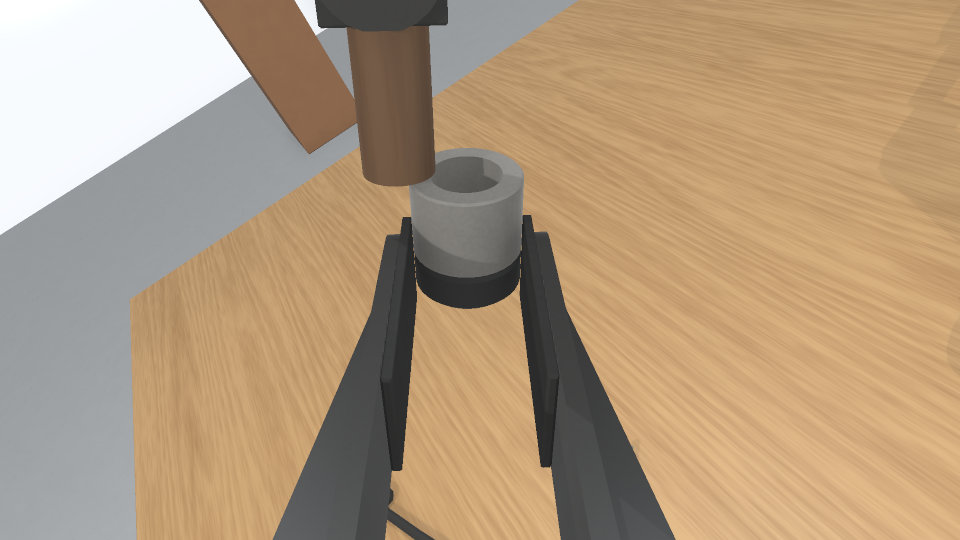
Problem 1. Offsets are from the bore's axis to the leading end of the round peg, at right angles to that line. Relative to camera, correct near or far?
Near
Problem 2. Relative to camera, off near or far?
Far
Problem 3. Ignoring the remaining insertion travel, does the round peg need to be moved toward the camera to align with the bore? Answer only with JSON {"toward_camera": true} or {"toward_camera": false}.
{"toward_camera": true}
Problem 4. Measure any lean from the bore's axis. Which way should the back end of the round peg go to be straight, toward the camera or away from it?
Toward the camera, by 5°.
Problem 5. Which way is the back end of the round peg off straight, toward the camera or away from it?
Away from the camera, by 5°.
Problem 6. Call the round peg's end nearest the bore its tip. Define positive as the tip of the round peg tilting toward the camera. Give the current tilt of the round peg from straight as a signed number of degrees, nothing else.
5
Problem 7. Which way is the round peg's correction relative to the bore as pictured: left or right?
Right
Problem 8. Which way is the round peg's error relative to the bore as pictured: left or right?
Left
